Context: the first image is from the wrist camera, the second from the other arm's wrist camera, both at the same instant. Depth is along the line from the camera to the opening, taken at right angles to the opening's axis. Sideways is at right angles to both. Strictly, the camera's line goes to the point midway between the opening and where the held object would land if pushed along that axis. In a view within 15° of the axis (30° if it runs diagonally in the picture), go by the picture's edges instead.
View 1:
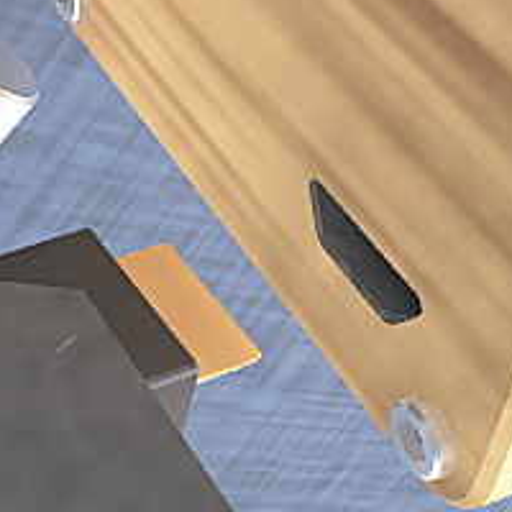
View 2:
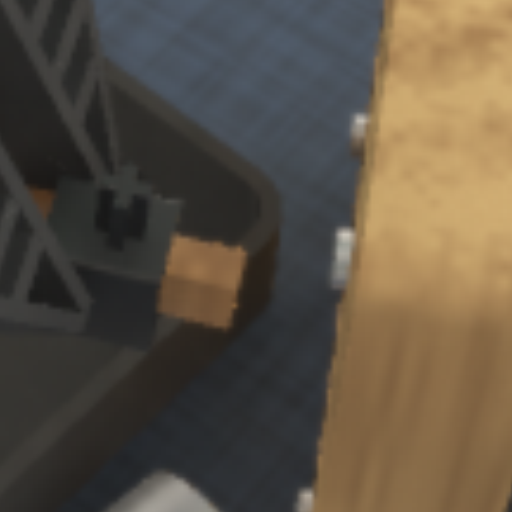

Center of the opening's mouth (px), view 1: (358, 259)
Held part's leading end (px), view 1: (209, 311)
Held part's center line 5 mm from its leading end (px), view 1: (154, 331)
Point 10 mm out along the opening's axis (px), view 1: (244, 294)
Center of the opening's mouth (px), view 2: (349, 262)
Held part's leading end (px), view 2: (235, 296)
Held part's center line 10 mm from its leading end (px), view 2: (138, 272)
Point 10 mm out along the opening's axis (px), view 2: (249, 247)
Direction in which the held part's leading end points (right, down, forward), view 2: [0.97, 0.23, -0.12]
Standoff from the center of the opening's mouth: 10.6 mm
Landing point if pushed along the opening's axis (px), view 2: (341, 312)
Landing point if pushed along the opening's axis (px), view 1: (326, 275)
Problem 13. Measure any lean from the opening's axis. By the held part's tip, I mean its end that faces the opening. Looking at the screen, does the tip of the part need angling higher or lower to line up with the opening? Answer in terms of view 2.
Higher
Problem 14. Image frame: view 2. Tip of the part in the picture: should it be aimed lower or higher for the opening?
higher
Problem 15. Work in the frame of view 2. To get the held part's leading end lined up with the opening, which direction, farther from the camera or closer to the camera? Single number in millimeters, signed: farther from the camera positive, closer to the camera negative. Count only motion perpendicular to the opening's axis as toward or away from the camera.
0.1
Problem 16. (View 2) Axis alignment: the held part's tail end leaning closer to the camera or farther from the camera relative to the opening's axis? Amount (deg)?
2.2 degrees closer
